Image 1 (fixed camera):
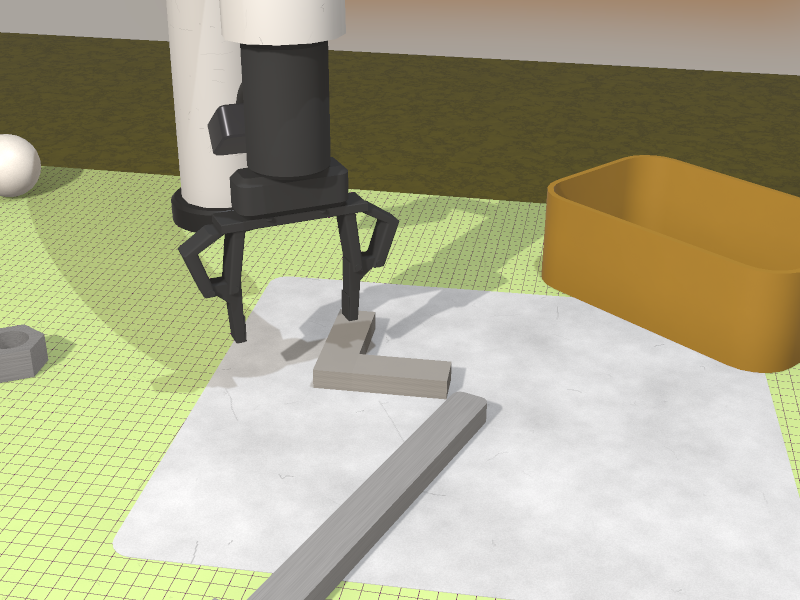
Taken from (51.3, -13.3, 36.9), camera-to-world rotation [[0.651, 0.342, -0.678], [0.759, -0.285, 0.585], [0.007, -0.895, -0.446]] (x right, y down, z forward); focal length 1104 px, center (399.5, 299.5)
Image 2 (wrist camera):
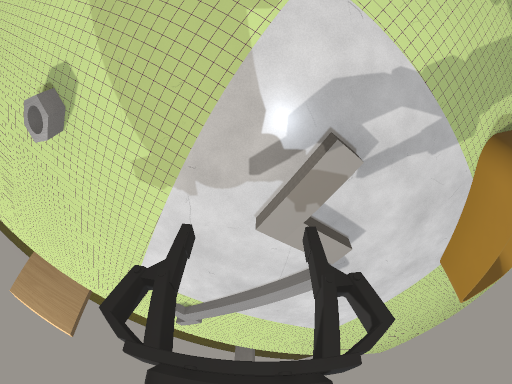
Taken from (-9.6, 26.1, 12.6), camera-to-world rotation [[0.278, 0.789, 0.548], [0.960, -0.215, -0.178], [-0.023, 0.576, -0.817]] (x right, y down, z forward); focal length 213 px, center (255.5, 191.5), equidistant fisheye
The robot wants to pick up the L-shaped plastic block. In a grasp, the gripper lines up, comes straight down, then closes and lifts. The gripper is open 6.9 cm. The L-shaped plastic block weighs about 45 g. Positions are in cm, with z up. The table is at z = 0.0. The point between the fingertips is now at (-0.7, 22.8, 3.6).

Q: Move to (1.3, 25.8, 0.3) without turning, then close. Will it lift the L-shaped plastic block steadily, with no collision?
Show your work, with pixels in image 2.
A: Open fingertips: (250, 213) and (337, 213)
Their height above the table: 0.3 cm
Way in: clear.
The fingers overlap it by 1.0 cm from their tips.
Width at the pads: 3.4 cm
Once gripped, the pads press on it about 25° from head-on.
Weight: about 45 g
Center of mass: (311, 215), 1.9 cm horizontally from the middle of where it's gripped
The pads can hold that.
Answer: Yes

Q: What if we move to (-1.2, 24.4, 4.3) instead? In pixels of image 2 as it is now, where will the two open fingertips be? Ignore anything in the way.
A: (210, 229) and (329, 231)

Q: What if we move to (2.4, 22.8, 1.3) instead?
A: (218, 237) and (304, 238)

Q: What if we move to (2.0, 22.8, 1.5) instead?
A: (215, 235) and (304, 236)

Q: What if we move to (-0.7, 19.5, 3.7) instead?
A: (153, 238) and (251, 244)

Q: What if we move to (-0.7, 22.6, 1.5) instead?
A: (197, 210) and (296, 212)

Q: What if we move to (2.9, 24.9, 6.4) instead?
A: (240, 295) and (345, 292)

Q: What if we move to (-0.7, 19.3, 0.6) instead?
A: (165, 211) and (250, 213)

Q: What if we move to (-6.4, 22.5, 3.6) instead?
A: (143, 154) and (278, 152)
